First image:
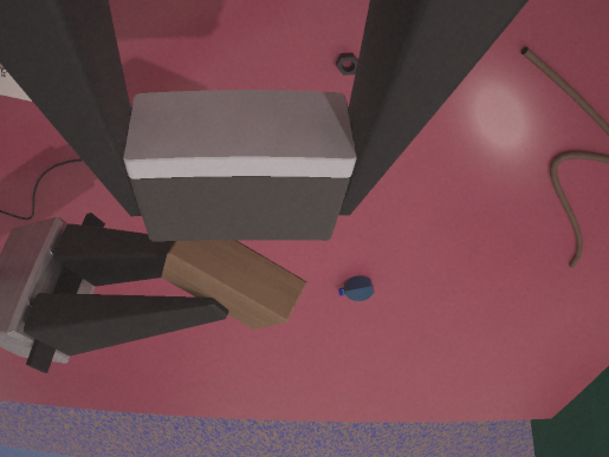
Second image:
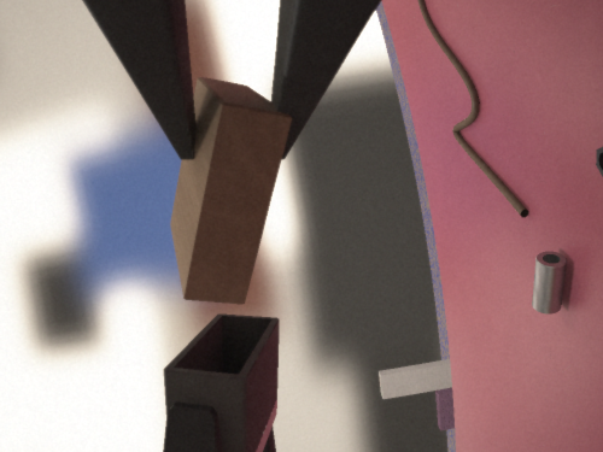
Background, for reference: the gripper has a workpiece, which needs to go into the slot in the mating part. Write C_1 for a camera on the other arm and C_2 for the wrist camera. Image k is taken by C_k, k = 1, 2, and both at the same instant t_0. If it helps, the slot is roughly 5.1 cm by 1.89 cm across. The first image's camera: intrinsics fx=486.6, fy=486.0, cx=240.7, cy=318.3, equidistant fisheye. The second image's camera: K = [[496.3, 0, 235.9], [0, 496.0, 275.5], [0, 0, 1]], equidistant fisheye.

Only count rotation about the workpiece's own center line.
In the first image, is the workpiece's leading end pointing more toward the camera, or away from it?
Toward
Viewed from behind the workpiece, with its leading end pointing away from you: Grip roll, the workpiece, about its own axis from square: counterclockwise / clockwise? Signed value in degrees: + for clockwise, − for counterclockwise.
-11
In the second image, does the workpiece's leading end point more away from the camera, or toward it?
Away
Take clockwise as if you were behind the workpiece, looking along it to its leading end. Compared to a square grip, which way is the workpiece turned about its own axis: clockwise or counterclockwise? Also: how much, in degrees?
Counterclockwise, 11°
